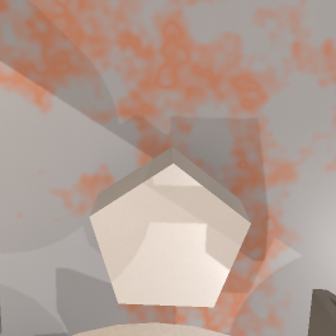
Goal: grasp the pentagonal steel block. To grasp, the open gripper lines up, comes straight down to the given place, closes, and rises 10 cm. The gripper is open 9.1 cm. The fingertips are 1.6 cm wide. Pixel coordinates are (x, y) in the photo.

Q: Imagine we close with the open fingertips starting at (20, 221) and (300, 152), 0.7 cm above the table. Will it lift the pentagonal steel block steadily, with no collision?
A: Yes
